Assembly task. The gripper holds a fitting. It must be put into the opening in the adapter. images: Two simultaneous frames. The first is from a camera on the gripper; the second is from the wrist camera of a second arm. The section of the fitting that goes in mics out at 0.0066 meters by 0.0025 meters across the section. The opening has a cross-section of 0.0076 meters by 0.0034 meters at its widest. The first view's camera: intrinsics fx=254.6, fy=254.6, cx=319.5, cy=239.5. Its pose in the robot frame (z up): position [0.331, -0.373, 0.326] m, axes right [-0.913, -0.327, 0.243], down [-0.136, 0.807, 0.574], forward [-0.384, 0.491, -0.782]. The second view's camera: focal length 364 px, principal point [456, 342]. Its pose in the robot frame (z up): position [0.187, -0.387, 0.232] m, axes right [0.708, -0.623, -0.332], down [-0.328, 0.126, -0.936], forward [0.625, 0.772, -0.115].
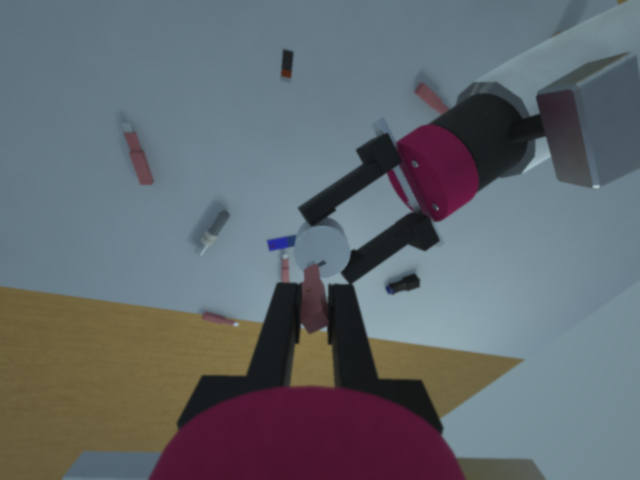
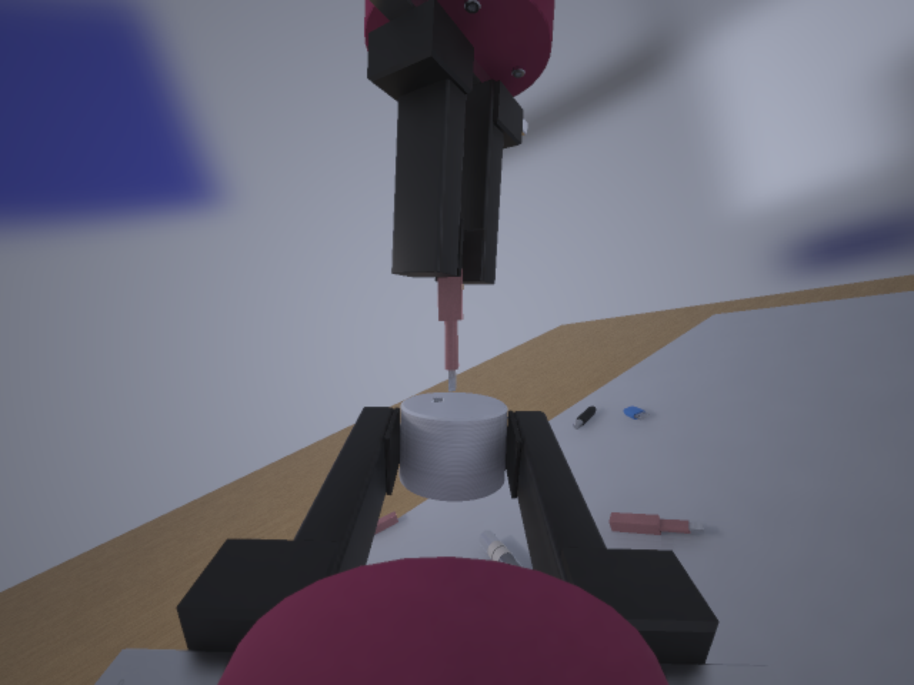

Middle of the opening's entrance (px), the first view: [320, 264]
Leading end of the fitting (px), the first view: [310, 263]
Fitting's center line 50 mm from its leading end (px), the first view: [314, 307]
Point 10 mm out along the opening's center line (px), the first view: [321, 270]
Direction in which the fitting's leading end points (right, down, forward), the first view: [-0.07, -0.35, 0.93]
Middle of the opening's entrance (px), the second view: [438, 399]
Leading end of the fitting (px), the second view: [452, 389]
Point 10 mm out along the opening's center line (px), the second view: [438, 373]
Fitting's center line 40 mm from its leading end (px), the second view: [450, 286]
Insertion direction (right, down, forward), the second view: [-0.03, 1.00, 0.08]
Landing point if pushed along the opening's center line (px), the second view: [452, 397]
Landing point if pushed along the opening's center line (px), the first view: [310, 261]

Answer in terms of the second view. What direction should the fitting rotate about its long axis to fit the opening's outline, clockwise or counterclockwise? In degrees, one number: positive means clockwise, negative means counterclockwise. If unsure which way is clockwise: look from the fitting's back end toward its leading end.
-4

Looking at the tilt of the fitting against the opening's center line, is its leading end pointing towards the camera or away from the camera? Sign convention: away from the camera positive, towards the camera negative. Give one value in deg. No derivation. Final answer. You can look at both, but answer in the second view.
1

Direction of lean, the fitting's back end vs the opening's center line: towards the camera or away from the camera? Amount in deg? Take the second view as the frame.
Towards, 1°

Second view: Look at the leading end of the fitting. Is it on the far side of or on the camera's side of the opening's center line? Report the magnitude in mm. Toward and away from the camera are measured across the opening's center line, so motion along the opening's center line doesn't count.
Far side, 4.6 mm
